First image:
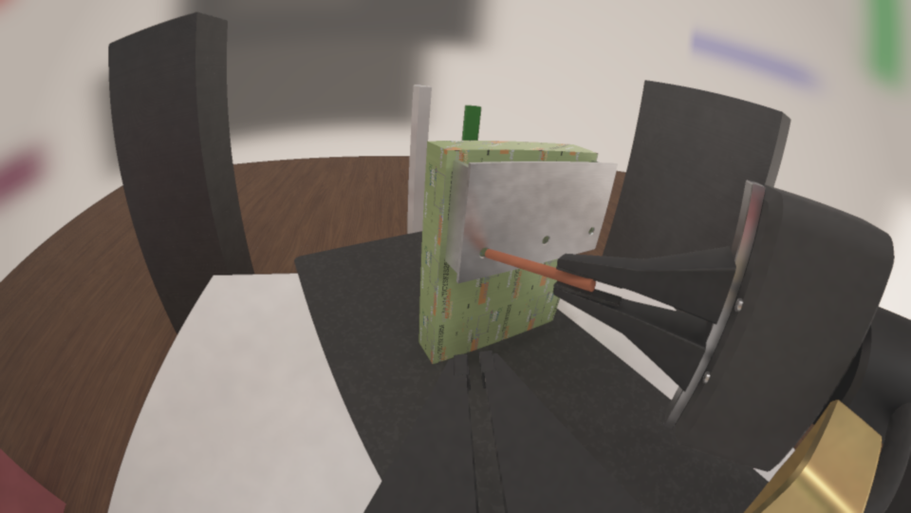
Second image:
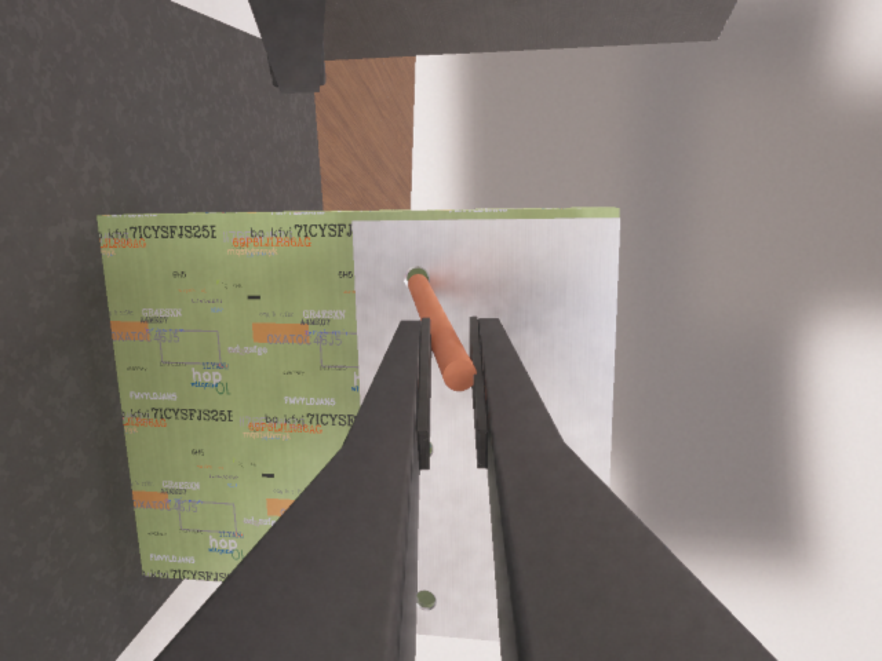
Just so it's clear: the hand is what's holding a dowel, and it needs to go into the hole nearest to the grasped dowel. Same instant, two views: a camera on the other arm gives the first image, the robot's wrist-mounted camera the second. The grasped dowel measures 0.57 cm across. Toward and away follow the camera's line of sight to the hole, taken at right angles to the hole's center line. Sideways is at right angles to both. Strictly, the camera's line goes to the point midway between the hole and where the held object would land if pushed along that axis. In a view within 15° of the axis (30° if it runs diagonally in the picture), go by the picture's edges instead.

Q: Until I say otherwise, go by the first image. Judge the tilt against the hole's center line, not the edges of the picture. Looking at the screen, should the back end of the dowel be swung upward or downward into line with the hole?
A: downward
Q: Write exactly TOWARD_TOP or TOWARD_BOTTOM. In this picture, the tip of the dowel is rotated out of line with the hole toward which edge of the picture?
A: TOWARD_BOTTOM
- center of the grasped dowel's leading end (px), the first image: (488, 253)
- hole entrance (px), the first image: (484, 252)
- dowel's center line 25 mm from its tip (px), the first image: (517, 262)
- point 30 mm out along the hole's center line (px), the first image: (514, 278)
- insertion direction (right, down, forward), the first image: [-0.47, -0.47, 0.74]
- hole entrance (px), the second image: (417, 279)
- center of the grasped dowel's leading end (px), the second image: (418, 284)
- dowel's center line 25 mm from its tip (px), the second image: (427, 305)
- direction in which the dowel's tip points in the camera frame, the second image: [-0.14, -0.28, 0.95]
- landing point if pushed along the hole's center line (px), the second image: (419, 283)
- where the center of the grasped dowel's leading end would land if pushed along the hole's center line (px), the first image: (486, 251)
